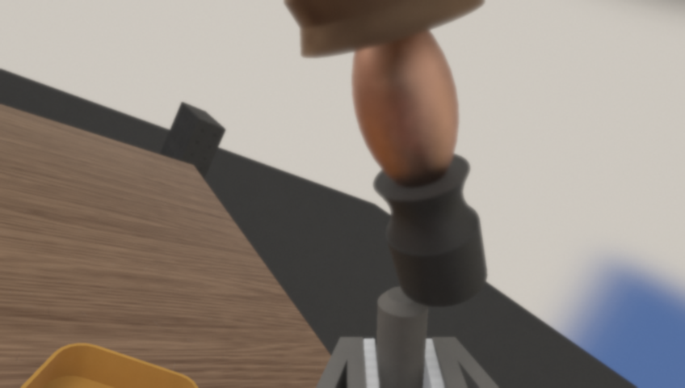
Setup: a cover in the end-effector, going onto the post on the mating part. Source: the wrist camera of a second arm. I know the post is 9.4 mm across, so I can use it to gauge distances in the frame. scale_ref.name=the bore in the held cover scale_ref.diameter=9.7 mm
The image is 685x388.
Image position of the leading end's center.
x=441, y=275

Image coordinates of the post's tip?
x=403, y=294

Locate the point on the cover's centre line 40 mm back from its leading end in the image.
x=394, y=55

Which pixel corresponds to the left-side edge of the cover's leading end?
x=399, y=278

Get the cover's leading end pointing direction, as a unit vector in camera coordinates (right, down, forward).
[0.28, 0.84, 0.46]

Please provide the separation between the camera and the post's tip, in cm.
7.7 cm

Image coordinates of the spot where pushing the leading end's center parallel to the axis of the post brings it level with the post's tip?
x=440, y=296

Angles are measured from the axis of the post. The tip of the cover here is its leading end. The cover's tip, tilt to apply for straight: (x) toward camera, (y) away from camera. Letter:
x

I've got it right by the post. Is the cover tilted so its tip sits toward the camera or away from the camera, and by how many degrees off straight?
Tip away from the camera, 16°

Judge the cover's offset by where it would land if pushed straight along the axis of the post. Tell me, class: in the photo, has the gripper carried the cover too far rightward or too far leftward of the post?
It has carried it too far rightward.

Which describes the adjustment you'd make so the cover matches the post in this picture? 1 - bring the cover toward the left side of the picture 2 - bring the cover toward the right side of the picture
1

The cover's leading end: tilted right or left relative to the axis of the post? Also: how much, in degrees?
Right, 13°
